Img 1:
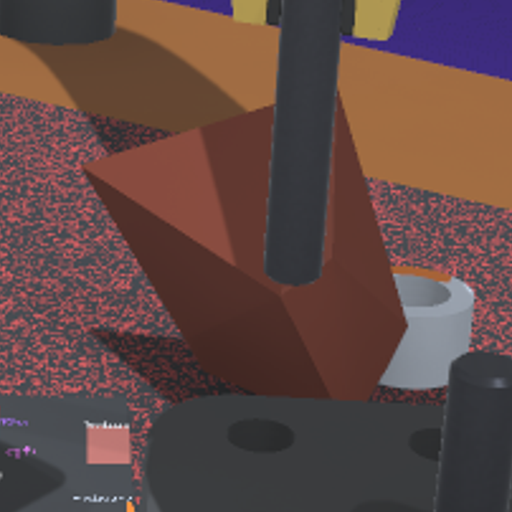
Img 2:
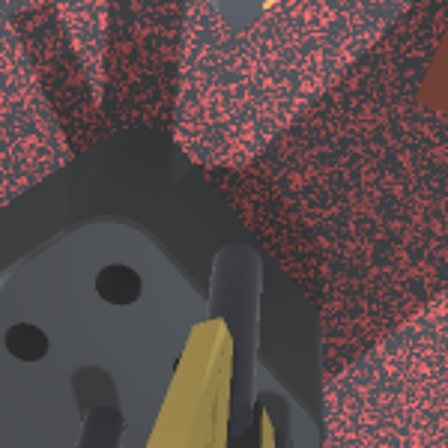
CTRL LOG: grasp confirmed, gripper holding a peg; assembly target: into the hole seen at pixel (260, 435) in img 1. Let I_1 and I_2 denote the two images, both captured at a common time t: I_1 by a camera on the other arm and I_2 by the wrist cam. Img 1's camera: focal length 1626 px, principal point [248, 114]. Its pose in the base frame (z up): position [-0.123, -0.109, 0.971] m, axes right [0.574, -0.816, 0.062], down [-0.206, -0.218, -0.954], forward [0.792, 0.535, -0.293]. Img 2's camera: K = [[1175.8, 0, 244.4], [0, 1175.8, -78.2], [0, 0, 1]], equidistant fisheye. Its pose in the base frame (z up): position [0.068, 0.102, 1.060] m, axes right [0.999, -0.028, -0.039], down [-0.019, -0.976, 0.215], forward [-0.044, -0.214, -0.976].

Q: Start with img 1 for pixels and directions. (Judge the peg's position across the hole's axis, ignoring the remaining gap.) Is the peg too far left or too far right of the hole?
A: right
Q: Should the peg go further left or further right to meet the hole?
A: left
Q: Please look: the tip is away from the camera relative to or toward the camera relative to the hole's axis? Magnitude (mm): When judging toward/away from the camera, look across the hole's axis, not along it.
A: away, 25.5 mm
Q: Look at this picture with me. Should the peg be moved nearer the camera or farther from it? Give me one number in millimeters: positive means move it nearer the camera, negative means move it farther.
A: +25.5 mm
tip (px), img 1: [292, 276]
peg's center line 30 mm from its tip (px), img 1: [307, 71]
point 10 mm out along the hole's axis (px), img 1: [265, 364]
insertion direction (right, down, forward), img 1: [-0.06, 0.95, 0.29]
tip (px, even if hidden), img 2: [237, 262]
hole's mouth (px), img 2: [118, 285]
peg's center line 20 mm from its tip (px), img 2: [232, 323]
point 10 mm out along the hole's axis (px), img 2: [111, 312]
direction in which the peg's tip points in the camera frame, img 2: [0.04, -0.22, 0.98]
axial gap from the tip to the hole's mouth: 11.6 mm
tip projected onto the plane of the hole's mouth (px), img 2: [240, 231]
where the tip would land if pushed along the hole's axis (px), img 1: [286, 351]
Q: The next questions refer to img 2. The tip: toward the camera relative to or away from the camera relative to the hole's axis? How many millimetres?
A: toward, 16.0 mm
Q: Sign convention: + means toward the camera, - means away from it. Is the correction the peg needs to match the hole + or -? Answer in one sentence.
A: The correction is -.
